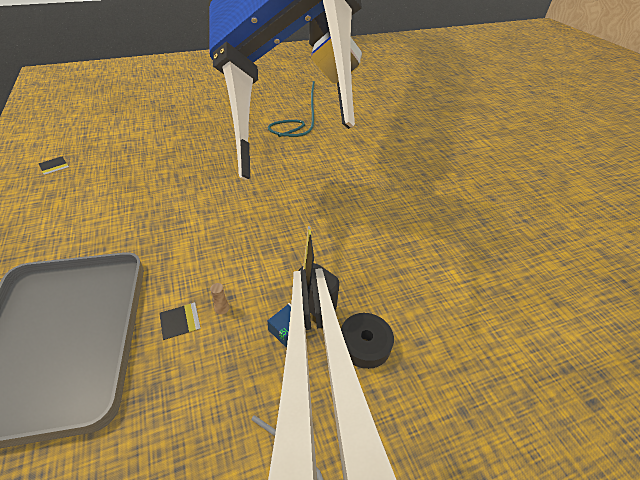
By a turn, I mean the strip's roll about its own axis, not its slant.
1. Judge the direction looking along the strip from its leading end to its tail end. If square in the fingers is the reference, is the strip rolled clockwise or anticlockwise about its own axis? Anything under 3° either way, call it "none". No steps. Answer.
anticlockwise
